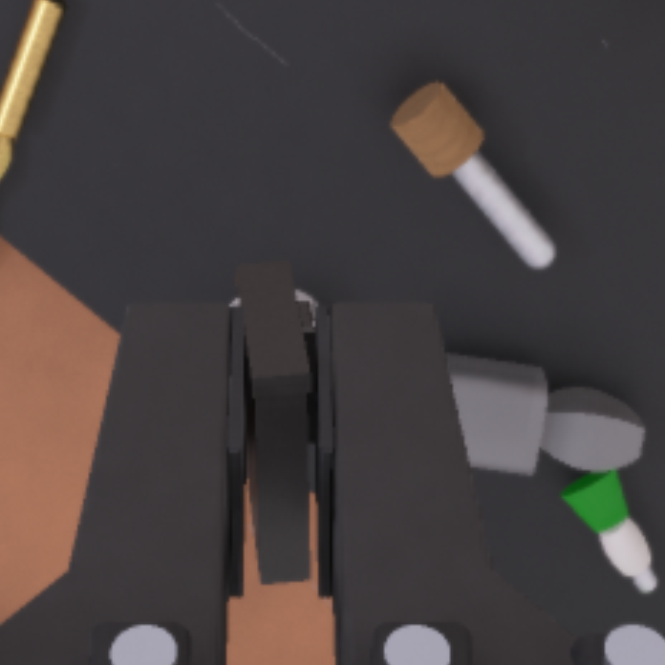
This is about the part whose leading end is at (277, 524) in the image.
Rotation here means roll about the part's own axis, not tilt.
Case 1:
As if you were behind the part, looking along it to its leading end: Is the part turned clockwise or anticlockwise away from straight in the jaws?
anticlockwise
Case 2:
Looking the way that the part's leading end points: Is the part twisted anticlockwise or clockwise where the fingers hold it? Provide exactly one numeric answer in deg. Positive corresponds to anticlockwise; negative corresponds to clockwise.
5.9
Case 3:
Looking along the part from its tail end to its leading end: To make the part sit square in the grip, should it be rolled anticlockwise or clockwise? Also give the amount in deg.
clockwise, 5.9 degrees
